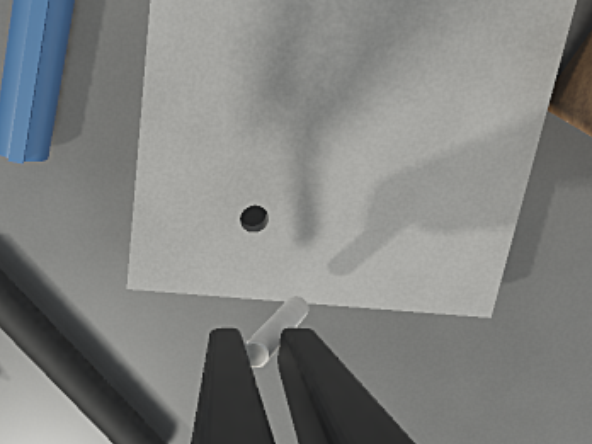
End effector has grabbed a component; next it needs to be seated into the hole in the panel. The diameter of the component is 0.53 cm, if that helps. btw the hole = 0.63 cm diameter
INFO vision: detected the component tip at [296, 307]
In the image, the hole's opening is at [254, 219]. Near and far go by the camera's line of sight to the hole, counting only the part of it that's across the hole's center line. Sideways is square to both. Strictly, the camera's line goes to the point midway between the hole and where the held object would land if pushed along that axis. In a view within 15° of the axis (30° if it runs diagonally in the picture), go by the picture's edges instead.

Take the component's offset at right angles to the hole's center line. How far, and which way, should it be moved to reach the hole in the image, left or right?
3.4 mm left
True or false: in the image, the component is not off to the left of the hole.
True
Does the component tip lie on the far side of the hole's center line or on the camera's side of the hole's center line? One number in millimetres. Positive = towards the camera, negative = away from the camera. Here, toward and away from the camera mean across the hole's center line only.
-18.1
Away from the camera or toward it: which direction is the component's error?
Away from the camera.
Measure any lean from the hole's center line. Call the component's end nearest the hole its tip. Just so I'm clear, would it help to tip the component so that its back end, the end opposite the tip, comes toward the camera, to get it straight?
No
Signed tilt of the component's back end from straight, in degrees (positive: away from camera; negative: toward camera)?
-14°
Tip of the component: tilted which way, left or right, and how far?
16° to the right
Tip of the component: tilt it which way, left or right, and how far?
16° to the left
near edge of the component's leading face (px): [294, 298]
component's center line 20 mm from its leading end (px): [275, 331]
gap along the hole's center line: 12.5 mm
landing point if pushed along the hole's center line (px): [290, 286]
